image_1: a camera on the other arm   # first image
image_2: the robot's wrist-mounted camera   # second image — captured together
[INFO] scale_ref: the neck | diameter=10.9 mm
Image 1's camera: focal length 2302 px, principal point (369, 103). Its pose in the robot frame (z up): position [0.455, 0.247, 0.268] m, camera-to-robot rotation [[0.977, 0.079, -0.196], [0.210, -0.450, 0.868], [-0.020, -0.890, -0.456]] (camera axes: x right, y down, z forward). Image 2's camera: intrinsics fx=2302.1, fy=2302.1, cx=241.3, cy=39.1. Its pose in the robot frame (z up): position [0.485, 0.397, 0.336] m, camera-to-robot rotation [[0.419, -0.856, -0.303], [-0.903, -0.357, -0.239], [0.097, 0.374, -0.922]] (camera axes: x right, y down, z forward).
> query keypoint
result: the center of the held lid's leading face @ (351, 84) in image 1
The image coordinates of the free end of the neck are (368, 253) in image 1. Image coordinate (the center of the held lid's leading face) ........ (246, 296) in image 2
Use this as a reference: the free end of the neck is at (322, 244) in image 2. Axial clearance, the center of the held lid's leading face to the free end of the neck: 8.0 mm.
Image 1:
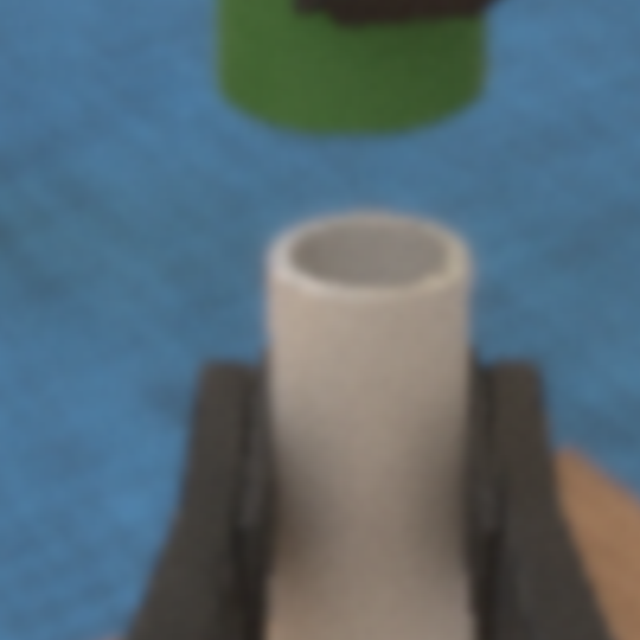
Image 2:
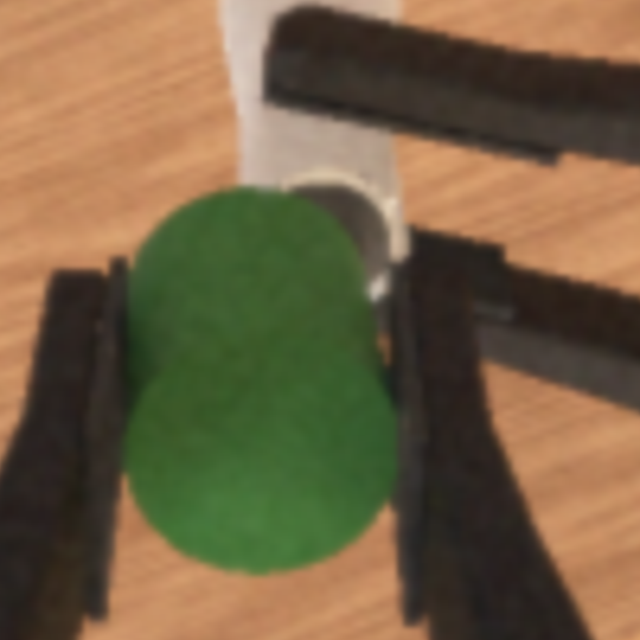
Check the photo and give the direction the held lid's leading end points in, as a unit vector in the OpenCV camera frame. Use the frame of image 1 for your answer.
[-0.01, 0.92, 0.40]
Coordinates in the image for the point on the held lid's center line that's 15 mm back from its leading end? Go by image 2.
(259, 416)
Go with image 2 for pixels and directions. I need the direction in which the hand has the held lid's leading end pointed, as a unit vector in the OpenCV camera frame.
[-0.04, -0.34, 0.94]
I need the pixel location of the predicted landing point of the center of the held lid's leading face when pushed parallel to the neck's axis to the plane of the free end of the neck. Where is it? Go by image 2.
(247, 241)
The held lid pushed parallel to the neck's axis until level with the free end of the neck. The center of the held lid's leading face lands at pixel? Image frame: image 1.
(352, 218)
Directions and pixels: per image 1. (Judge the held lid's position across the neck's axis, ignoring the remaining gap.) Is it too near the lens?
No
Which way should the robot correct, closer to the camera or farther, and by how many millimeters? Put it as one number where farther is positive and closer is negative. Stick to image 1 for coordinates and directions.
-4.8 mm
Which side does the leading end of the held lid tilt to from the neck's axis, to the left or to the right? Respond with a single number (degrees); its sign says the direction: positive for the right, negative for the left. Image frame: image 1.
-1
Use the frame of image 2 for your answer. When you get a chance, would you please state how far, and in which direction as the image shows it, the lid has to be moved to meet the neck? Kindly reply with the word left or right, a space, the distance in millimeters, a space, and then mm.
right 4.9 mm
